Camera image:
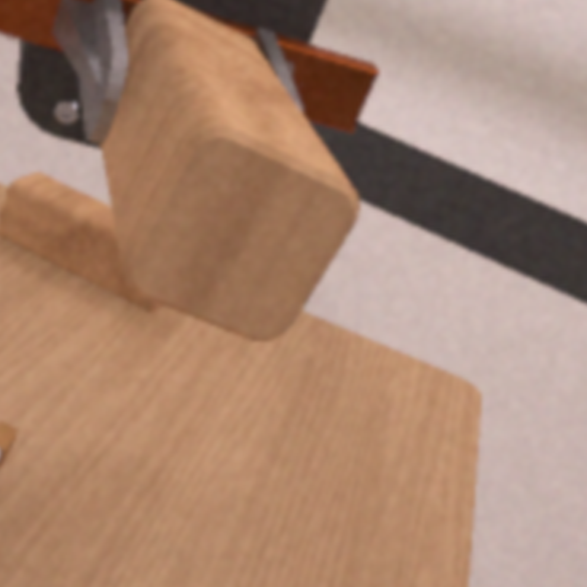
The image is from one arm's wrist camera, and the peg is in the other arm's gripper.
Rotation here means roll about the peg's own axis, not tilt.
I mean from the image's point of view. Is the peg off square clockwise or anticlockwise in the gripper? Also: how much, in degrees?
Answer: clockwise, 9.6 degrees
